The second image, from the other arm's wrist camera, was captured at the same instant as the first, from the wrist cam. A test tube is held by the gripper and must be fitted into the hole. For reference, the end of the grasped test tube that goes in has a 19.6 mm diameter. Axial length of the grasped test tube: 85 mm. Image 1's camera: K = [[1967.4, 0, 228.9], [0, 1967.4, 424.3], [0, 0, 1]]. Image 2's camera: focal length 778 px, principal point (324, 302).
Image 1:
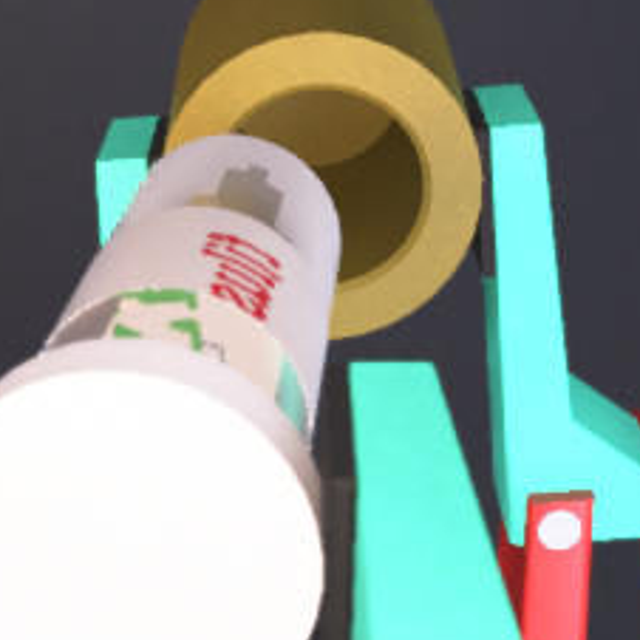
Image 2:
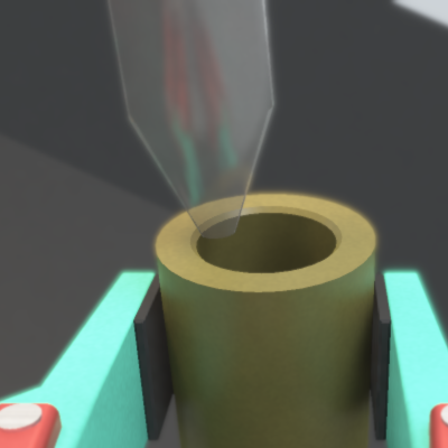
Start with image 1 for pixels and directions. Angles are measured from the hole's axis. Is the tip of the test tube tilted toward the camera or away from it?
away

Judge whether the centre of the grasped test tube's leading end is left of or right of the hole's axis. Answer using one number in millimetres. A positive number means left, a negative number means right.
7.0

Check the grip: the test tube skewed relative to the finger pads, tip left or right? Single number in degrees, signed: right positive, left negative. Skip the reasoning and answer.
4.3
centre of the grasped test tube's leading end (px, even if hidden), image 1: (248, 193)
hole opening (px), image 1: (320, 191)
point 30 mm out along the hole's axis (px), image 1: (327, 310)
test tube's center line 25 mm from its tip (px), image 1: (222, 266)
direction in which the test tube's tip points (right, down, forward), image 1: [0.10, -0.36, 0.93]
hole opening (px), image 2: (266, 236)
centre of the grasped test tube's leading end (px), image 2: (218, 232)
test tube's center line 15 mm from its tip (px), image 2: (204, 128)
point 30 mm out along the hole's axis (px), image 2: (257, 19)
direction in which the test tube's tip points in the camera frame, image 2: [0.07, 0.90, 0.43]
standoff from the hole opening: 0.4 mm
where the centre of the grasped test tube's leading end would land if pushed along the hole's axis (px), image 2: (218, 235)
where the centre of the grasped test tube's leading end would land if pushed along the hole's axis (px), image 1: (248, 191)

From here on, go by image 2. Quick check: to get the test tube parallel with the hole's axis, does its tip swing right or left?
left

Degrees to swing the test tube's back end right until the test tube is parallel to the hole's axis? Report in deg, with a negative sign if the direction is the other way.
3.2
